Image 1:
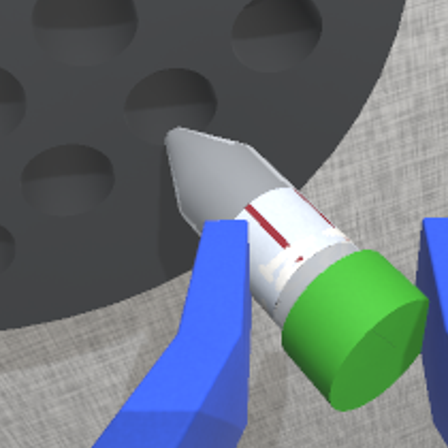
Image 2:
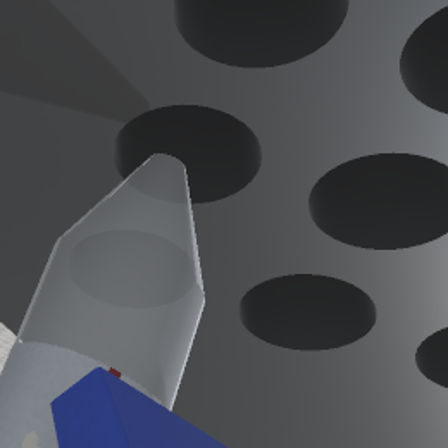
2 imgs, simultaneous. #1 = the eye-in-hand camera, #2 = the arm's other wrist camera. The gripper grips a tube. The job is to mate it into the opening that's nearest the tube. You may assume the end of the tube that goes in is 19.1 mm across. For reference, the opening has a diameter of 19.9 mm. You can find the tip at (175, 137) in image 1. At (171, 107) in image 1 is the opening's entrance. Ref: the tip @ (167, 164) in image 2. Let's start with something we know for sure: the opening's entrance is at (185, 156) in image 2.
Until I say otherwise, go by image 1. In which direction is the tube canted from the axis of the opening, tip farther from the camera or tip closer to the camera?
Closer
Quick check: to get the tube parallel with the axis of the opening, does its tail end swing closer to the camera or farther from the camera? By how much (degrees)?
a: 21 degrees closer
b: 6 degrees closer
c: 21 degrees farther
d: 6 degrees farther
b
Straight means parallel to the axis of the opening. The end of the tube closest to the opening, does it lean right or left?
It leans left.
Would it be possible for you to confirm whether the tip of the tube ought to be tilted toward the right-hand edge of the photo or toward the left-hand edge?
It ought to be tilted toward the right-hand edge.
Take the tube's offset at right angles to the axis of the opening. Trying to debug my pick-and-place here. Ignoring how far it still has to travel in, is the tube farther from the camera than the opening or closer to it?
Farther
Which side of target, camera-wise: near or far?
Far.
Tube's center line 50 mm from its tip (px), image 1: (325, 293)
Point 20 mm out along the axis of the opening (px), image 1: (189, 167)
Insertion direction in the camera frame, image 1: [-0.30, -0.55, 0.78]
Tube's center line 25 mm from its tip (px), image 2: (106, 331)
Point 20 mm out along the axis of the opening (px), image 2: (189, 274)
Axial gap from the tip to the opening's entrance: 5 mm
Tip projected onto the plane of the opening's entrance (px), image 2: (167, 138)
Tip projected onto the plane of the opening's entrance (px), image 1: (171, 123)
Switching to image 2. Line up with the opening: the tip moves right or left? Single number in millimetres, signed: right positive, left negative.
2
